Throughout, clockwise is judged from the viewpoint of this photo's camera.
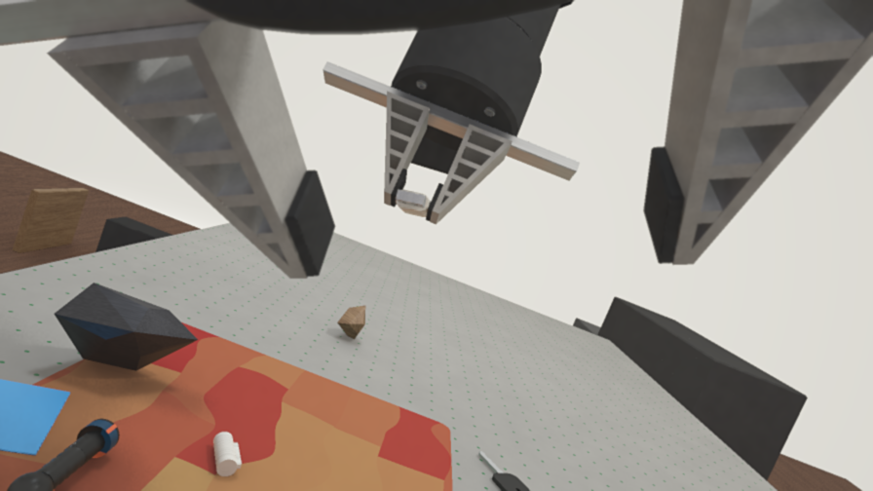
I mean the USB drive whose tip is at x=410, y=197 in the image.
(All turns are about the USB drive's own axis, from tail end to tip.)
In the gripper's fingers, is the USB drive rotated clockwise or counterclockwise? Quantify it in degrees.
10 deg counterclockwise
